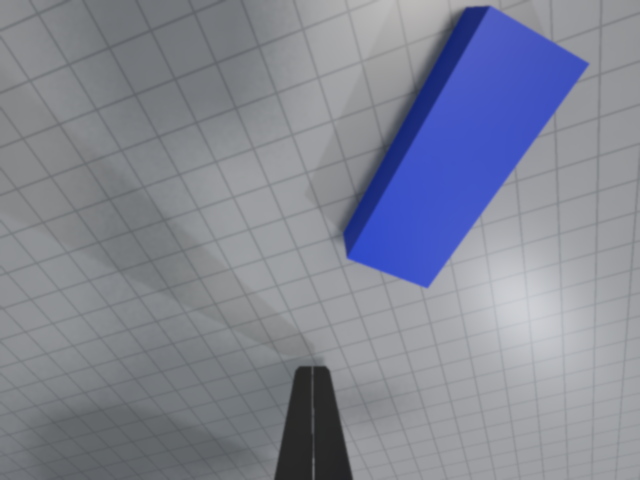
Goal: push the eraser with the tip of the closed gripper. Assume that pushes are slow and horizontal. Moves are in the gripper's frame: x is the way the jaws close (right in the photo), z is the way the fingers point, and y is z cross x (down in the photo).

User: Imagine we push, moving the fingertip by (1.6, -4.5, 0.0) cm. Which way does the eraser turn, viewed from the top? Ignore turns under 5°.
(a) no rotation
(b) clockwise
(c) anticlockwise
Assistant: a

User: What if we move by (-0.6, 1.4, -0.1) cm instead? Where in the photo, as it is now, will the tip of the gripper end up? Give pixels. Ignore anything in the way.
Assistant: (293, 403)
